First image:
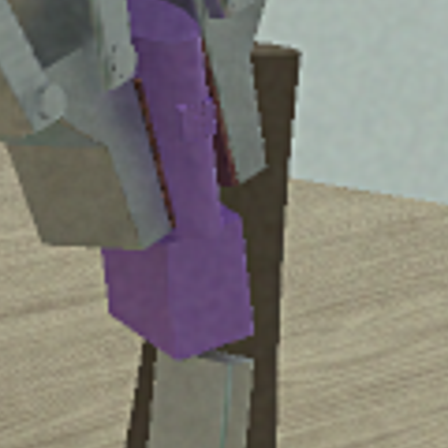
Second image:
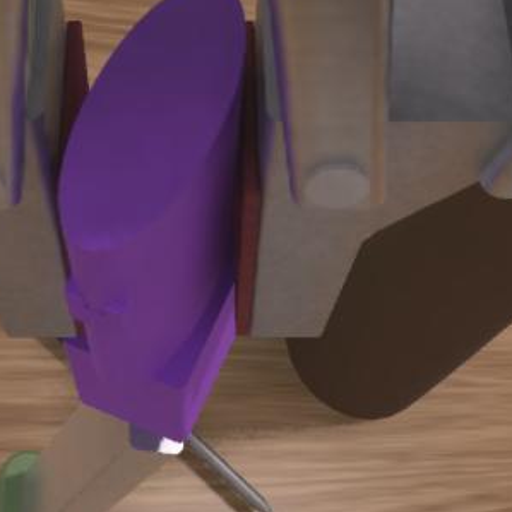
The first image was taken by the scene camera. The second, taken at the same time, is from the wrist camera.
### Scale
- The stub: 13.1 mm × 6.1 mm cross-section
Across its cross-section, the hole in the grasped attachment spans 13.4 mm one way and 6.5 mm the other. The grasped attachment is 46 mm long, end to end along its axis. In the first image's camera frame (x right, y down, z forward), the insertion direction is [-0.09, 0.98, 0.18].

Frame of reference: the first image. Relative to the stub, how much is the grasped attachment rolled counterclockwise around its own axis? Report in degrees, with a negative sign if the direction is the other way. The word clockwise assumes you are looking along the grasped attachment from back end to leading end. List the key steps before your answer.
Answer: Across its leading end, its midline runs from (141, 338) to (220, 310)
Matched to the stub, that would run from (153, 343) to (207, 305)
So it's rolled about 24° clockwise
Answer: -24
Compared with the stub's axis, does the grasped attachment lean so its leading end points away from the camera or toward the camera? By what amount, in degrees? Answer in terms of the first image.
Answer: Away, 16°
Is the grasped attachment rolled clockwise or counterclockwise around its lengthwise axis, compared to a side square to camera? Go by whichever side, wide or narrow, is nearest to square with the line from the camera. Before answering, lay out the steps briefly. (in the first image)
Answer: Across its leading end, its midline runs from (141, 338) to (220, 310)
Square to the camera, that would run from (135, 330) to (226, 319)
So it's rolled about 27° counterclockwise
Answer: Counterclockwise
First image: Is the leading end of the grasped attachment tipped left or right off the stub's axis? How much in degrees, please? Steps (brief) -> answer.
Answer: Leading end at (181, 324)
30 mm back along its center line: (157, 126)
If it were straight, that would be at (201, 109)
The difference has a component of 42.1 px left
At about 7.37 px/mm, that's 42.1 / 7.37 = 5.7 mm
Its back end leans asin(5.7 / 30) = 11° that way, so its leading end points right
Answer: Right, 11°
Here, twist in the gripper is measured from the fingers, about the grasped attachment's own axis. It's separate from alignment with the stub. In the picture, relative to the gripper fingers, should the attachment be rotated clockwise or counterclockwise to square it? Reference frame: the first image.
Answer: It should be rotated counterclockwise.
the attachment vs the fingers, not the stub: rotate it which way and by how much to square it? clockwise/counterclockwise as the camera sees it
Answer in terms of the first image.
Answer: counterclockwise, 24°
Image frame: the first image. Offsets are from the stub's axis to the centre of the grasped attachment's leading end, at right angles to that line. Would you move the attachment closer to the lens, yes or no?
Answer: Yes
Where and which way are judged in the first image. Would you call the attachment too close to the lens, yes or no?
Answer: No
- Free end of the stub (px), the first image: (205, 353)
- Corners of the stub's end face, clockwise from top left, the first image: (154, 347), (180, 342), (256, 360), (231, 365)
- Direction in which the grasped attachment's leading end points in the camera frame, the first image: [0.12, 0.89, 0.43]
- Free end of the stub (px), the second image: (156, 394)
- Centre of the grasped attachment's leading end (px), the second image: (167, 345)
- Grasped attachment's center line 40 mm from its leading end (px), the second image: (157, 153)
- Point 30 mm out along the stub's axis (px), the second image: (262, 287)
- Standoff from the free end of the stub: 3.2 mm
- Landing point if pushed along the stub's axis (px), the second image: (158, 355)
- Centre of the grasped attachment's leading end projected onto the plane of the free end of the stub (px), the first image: (178, 347)
